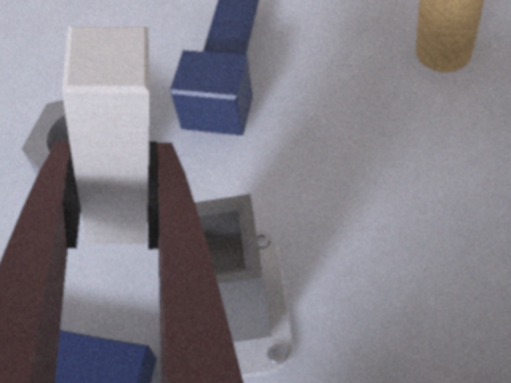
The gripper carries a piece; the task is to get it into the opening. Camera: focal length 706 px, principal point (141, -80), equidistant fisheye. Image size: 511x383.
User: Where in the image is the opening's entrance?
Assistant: (207, 241)
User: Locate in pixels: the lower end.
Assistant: (117, 219)
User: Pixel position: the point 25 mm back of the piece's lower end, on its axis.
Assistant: (114, 172)
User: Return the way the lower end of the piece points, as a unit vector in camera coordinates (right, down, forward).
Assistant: [0.00, 0.75, 0.66]
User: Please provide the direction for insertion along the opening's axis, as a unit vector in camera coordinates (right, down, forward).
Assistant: [0.20, 0.78, 0.59]
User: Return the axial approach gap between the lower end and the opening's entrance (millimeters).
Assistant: 18
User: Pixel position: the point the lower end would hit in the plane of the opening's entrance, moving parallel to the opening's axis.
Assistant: (132, 249)
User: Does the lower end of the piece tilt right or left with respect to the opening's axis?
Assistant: Left
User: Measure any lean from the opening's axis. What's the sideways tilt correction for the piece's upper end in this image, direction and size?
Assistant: Left, 9.6°
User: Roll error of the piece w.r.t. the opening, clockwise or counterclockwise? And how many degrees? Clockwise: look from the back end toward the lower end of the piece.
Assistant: 2.3° clockwise
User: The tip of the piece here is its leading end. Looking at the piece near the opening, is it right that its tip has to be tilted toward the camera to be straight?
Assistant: Yes
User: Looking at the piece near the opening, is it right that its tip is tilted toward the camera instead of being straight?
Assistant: No
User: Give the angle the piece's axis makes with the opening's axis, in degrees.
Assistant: 12.1
